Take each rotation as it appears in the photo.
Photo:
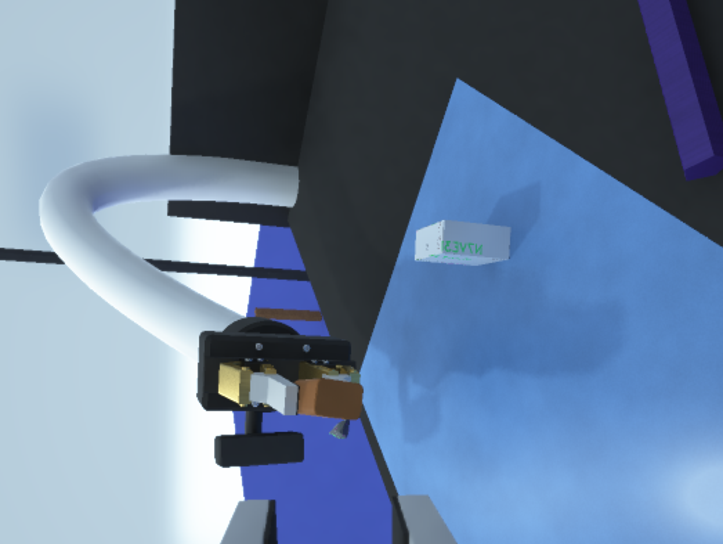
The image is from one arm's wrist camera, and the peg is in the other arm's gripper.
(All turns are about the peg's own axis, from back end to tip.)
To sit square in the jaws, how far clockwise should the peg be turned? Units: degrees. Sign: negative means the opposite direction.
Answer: -7.2
